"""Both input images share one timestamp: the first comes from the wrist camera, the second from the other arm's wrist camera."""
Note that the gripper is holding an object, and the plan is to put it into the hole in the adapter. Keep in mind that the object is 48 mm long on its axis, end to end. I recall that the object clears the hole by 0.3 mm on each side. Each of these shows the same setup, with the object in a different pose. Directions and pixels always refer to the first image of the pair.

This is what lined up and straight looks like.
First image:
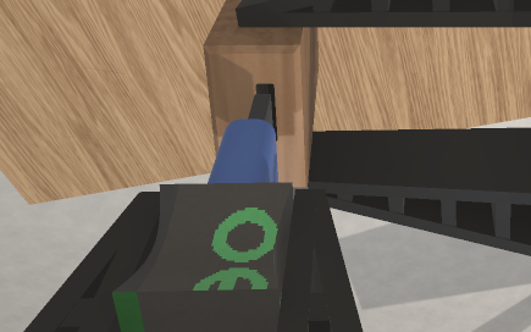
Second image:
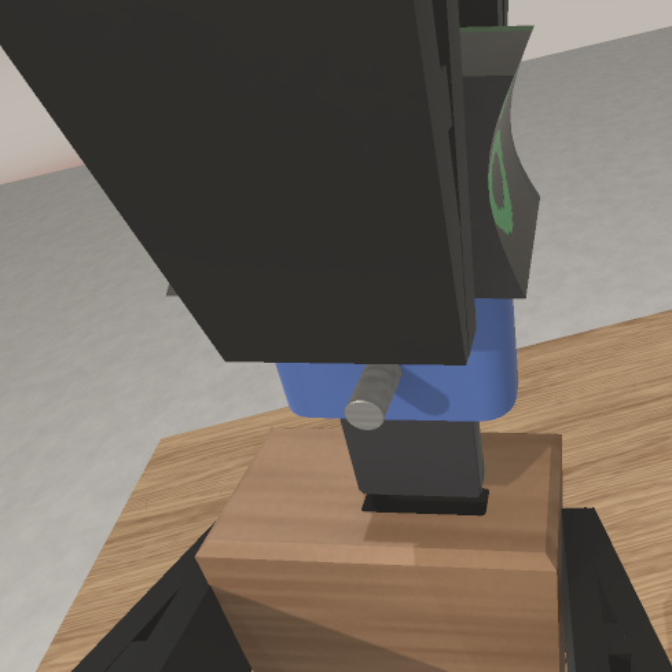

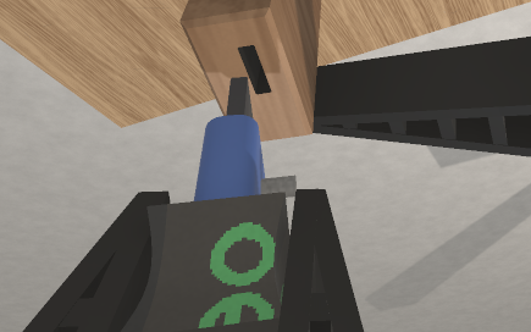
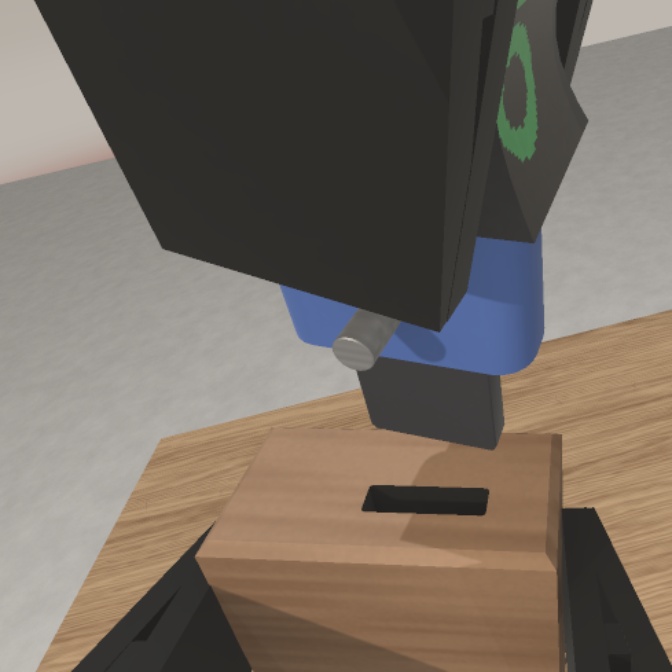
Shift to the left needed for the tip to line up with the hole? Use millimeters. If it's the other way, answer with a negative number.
-1.1
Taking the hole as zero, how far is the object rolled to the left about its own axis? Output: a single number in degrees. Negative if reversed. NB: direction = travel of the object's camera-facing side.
-10.6
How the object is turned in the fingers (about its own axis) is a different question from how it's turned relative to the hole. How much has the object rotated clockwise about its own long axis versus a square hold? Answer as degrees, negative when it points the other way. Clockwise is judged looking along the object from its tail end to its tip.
-0.1

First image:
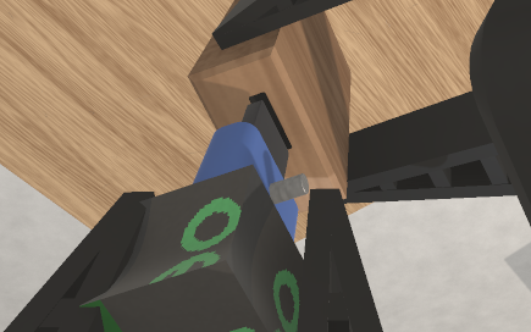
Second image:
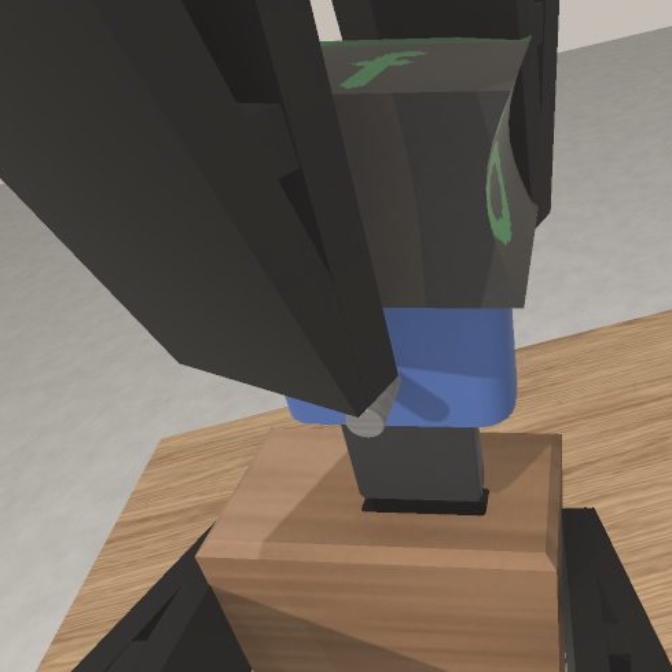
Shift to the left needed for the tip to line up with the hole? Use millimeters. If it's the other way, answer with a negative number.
-0.1
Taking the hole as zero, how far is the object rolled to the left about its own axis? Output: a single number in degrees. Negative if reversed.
0.0
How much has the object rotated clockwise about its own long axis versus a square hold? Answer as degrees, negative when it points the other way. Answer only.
-21.0

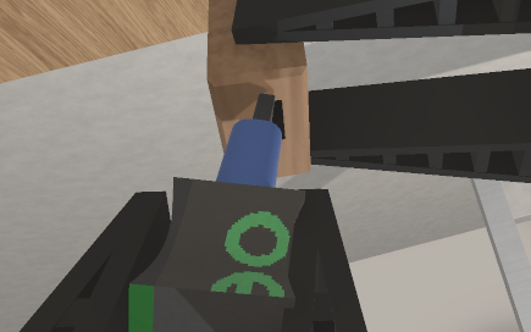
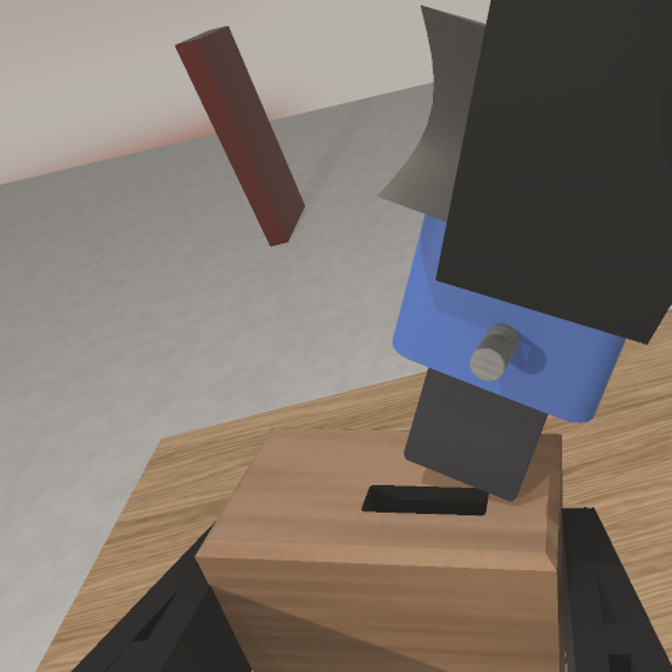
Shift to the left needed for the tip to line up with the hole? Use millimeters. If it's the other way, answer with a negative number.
-2.2
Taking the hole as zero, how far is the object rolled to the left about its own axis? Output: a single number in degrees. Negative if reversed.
-8.9
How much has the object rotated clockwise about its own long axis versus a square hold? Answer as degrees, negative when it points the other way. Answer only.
8.9

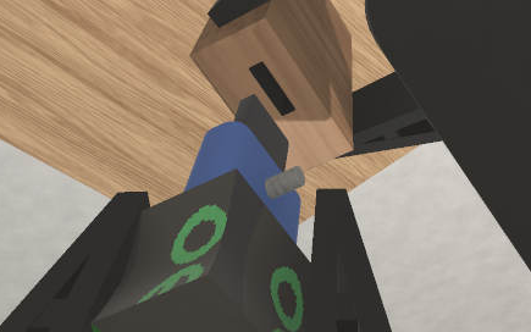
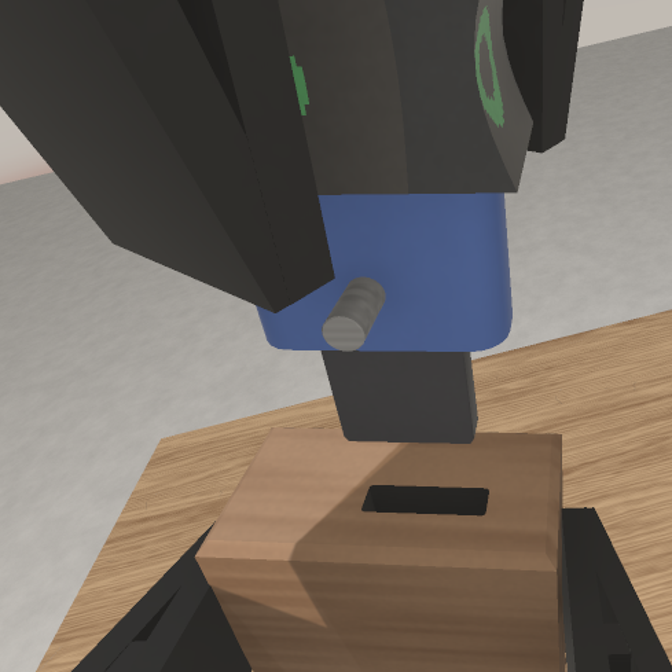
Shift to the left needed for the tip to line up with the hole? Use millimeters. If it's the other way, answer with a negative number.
0.0
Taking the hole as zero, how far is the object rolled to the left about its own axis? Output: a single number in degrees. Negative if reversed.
0.0
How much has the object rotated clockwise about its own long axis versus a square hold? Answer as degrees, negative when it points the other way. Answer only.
-28.0
